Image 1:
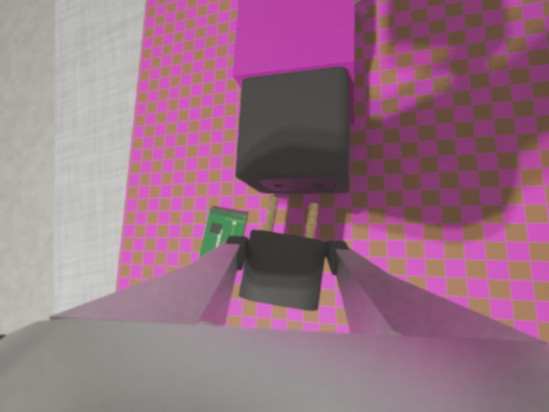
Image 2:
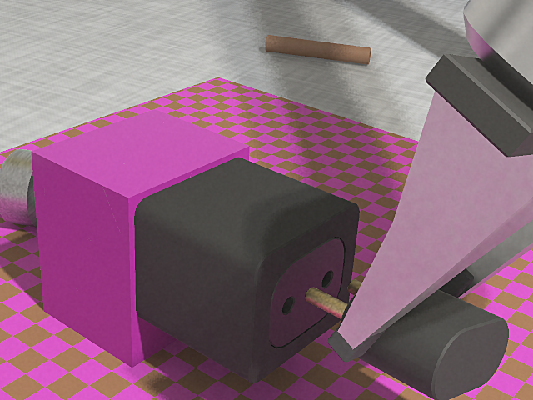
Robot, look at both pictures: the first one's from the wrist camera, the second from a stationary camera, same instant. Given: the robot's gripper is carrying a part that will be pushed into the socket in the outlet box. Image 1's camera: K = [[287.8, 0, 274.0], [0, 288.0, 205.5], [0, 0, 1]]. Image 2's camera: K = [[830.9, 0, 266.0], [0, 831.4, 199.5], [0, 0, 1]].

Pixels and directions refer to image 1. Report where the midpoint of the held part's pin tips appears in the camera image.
(294, 199)

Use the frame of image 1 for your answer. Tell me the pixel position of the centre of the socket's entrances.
(297, 185)

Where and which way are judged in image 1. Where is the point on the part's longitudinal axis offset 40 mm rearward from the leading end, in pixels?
(280, 287)

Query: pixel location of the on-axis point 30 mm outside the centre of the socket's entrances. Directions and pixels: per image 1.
(295, 248)

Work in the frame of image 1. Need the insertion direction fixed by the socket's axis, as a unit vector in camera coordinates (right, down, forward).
[0.05, -0.99, 0.15]

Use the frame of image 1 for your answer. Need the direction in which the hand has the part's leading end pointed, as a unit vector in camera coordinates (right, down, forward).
[0.17, -0.97, 0.18]

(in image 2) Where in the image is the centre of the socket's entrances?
(308, 292)

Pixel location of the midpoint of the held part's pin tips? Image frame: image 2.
(331, 289)

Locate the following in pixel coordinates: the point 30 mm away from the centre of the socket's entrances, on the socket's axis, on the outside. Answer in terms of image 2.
(397, 335)

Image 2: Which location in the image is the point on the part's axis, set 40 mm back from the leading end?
(450, 348)

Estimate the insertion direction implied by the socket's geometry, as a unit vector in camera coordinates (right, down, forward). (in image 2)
[-0.77, -0.33, 0.54]

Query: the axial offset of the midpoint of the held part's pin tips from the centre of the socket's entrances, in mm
7.7 mm

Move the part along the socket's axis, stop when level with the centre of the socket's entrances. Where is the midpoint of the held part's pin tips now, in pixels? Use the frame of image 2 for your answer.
(309, 279)

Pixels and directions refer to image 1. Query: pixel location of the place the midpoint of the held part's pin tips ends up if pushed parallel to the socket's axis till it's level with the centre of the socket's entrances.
(295, 183)

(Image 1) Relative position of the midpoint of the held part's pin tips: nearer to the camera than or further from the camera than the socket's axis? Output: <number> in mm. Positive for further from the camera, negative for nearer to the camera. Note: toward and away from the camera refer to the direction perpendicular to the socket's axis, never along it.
-4.5

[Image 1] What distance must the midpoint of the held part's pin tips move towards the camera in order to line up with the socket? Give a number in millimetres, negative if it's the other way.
-4.5

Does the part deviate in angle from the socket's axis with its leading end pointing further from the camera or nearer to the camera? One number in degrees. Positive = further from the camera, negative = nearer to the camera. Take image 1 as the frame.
2.5

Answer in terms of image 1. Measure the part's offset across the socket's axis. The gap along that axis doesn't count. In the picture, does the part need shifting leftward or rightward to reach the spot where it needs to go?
It needs shifting rightward.

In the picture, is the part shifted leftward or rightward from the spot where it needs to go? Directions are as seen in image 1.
It's shifted leftward.

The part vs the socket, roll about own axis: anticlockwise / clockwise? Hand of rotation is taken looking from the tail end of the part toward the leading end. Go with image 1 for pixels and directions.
clockwise

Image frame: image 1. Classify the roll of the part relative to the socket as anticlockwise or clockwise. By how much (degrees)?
clockwise, 15.1°

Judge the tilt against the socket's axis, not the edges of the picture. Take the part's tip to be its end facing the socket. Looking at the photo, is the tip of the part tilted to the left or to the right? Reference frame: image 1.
To the right.

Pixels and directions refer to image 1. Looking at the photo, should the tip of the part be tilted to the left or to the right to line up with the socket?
To the left.

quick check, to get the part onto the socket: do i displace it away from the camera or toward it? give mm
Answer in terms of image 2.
away from the camera, 3.1 mm
